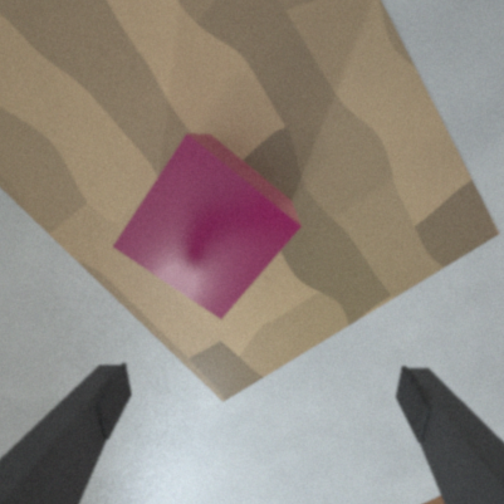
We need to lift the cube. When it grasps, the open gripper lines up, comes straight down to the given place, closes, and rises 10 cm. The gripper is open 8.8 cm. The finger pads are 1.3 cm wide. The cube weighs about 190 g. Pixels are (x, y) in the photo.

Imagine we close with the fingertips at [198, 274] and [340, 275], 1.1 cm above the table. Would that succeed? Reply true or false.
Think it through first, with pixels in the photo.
Way in: a finger hits the cube at [173, 287].
Answer: false
